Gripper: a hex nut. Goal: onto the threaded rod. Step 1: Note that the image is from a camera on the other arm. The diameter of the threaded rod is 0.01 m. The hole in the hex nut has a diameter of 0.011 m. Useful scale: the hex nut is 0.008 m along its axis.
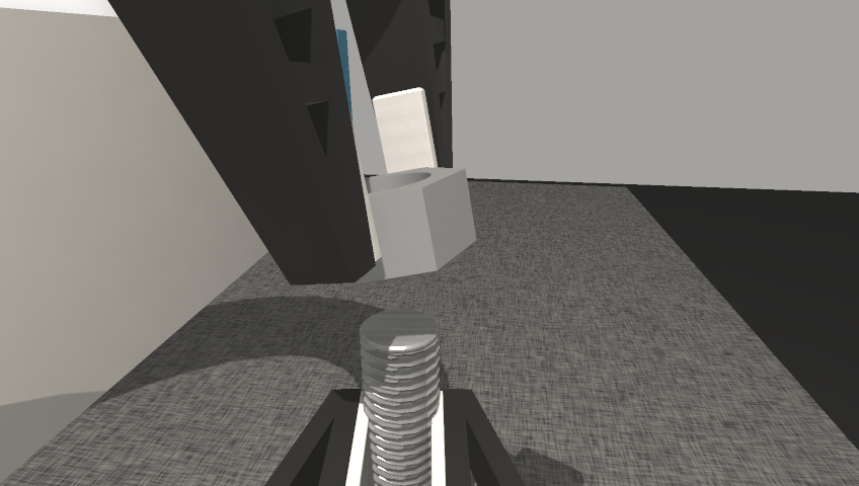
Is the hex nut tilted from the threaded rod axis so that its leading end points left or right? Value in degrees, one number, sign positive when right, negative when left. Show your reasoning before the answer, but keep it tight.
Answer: Leading end at (397,256)
10 mm back along its center line: (379,169)
If it were straight, that would be at (394,169)
The difference has a component of 15.9 px left
At about 9.3 px/mm, that's 15.9 / 9.3 = 1.7 mm
Its rear end leans asin(1.7 / 10) = 10° that way, so its leading end points right
So: 10
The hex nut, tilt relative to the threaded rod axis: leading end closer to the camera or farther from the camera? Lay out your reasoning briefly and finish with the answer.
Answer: If it were straight, the hex nut would be seen about 69° from end-on
It's seen about 73° from end-on
Its rear end leans 73 - 69 = 4° farther from the camera, so its leading end points closer to the camera
So: closer
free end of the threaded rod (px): (399,326)
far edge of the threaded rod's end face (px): (398,307)
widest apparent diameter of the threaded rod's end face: 79 px
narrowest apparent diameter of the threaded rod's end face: 40 px
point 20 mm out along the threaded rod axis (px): (395,160)
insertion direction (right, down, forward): [0.00, 0.94, 0.33]
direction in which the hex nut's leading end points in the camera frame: [0.18, 0.95, 0.27]
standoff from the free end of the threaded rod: 9.1 mm
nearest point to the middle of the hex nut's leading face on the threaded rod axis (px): (397,256)
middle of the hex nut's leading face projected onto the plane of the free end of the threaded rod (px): (398,326)
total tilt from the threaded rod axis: 11°
